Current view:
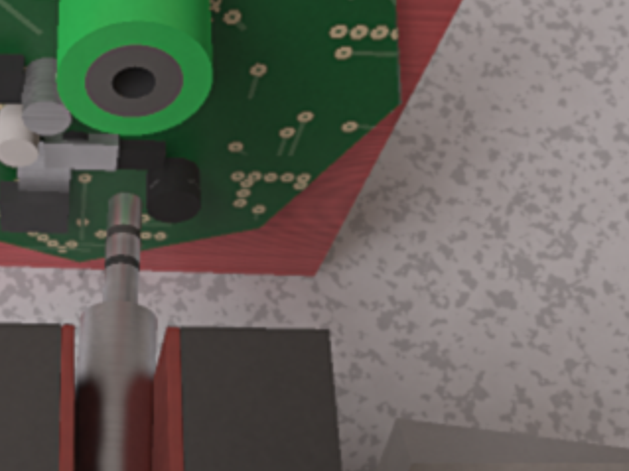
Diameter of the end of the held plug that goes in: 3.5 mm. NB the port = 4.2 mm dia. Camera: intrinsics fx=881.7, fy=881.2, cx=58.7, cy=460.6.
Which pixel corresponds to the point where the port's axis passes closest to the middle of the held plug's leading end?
(133, 138)
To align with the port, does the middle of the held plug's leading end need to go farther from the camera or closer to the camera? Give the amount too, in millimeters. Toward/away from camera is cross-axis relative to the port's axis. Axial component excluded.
Closer, 9.2 mm
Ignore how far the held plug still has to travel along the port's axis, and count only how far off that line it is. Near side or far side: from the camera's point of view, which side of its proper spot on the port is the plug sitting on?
Far side
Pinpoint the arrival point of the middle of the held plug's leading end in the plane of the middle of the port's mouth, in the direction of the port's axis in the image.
(126, 146)
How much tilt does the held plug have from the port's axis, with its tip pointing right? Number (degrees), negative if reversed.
2
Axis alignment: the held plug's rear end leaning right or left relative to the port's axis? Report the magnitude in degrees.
Left, 2°
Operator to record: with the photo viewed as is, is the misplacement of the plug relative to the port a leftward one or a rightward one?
Leftward
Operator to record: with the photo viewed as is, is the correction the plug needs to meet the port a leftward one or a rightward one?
Rightward
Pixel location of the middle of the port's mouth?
(133, 82)
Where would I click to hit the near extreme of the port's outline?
(134, 66)
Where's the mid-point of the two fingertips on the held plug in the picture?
(112, 377)
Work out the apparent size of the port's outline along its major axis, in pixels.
44 px
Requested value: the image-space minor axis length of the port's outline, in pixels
32 px
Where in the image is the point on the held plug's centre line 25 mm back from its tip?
(112, 424)
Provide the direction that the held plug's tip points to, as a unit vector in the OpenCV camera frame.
[0.07, -0.94, 0.33]
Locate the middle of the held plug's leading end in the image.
(125, 199)
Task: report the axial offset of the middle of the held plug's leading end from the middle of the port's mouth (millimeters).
6.5 mm
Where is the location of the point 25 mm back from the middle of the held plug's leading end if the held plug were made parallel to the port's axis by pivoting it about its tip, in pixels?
(123, 425)
